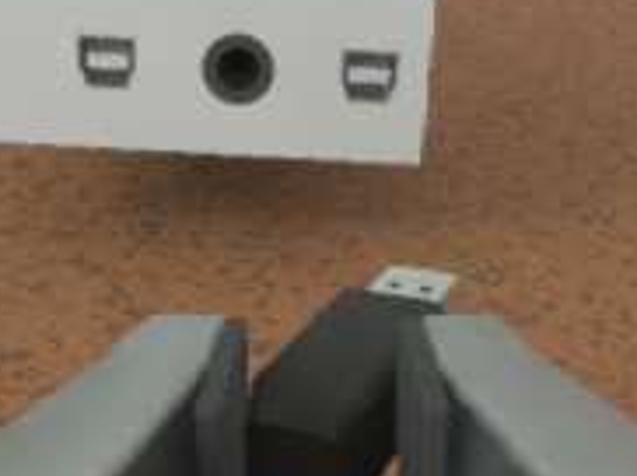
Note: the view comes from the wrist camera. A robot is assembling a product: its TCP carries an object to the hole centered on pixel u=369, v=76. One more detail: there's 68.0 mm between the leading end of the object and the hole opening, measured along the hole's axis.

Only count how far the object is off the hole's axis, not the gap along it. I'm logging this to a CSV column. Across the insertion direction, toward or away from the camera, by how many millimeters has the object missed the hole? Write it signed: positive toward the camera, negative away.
-8.9

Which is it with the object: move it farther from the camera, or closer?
Move it closer to the camera, 8.9 mm.

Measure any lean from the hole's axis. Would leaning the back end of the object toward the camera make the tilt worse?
Yes

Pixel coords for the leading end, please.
(424,299)

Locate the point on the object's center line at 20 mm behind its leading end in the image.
(364,371)

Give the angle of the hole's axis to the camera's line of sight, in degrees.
14

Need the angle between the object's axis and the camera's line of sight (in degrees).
28

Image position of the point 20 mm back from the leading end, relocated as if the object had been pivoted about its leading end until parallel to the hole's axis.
(438,381)

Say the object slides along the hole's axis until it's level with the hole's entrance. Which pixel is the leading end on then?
(394,127)

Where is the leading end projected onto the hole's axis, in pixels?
(389,231)
